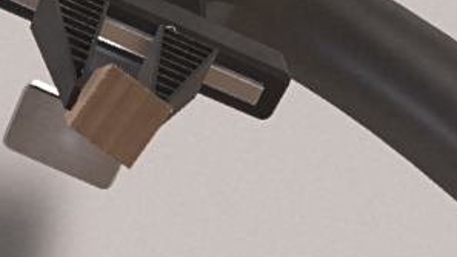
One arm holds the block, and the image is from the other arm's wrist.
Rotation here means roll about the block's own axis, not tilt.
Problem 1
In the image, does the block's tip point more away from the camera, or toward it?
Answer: toward

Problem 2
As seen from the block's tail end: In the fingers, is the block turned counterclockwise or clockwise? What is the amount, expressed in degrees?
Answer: counterclockwise, 13°
